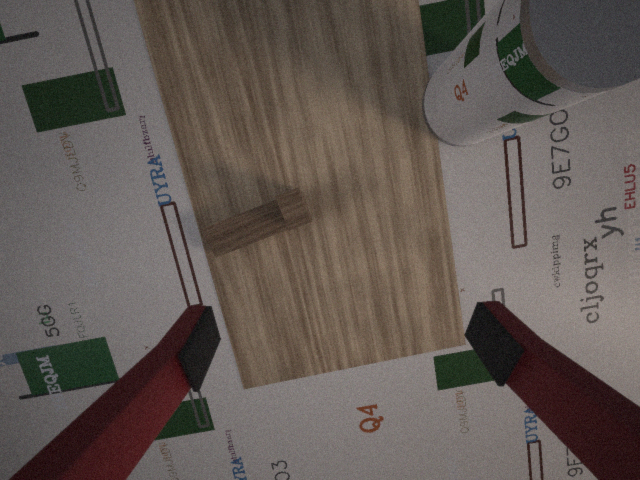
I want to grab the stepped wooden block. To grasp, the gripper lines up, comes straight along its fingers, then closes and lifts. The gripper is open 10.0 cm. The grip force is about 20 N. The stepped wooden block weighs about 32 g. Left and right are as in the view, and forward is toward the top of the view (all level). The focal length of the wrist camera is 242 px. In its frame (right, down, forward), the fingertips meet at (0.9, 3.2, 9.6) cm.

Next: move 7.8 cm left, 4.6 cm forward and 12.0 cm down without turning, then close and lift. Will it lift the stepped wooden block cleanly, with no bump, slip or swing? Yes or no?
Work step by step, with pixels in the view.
Open fingertips: (179, 205) and (296, 204)
Their height above the table: 1.7 cm
Way in: a finger hits the stepped wooden block at (296, 227).
Answer: No
